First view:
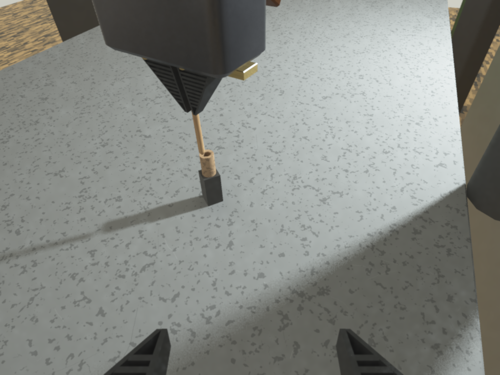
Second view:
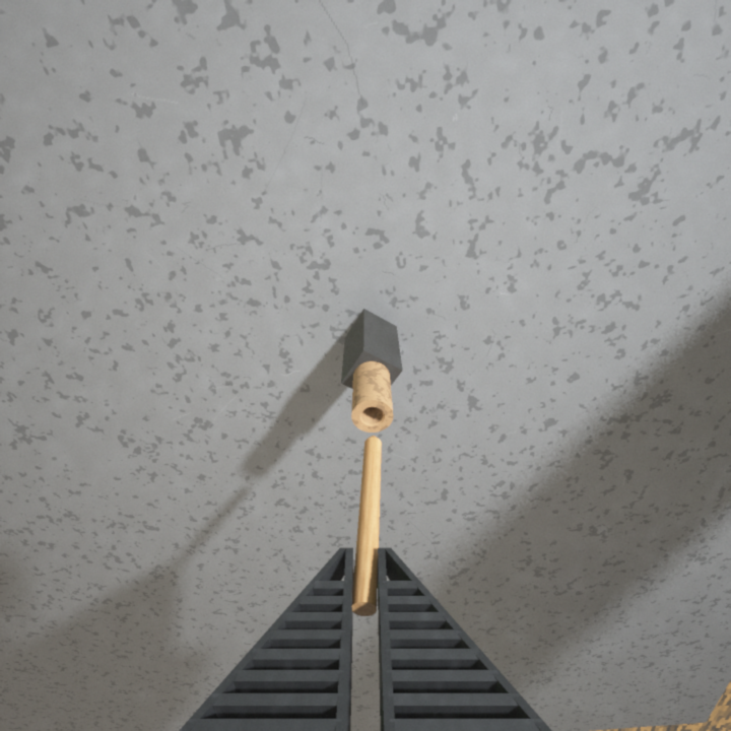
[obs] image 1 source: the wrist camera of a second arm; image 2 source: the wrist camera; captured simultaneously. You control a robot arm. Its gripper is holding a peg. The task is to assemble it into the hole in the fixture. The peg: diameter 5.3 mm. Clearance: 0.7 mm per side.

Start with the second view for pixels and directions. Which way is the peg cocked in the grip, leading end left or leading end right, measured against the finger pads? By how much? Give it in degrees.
right, 3 degrees

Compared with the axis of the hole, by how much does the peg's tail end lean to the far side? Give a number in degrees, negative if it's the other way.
-2

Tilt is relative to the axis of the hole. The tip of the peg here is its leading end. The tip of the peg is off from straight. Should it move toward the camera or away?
toward

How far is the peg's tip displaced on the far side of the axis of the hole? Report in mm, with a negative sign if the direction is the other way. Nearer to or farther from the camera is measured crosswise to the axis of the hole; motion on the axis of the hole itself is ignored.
5.7

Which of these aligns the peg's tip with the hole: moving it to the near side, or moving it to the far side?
near side
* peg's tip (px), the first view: (202, 154)
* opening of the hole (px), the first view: (206, 153)
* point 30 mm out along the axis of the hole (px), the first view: (202, 125)
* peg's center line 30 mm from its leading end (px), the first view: (197, 124)
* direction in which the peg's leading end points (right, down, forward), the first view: [0.05, 0.77, 0.64]
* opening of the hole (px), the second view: (372, 416)
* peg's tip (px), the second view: (373, 436)
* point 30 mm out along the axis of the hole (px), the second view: (373, 491)
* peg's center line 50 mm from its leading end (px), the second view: (365, 588)
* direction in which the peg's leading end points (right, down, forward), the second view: [0.05, -0.51, 0.86]
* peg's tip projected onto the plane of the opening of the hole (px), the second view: (373, 430)
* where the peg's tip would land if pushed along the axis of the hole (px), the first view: (202, 157)
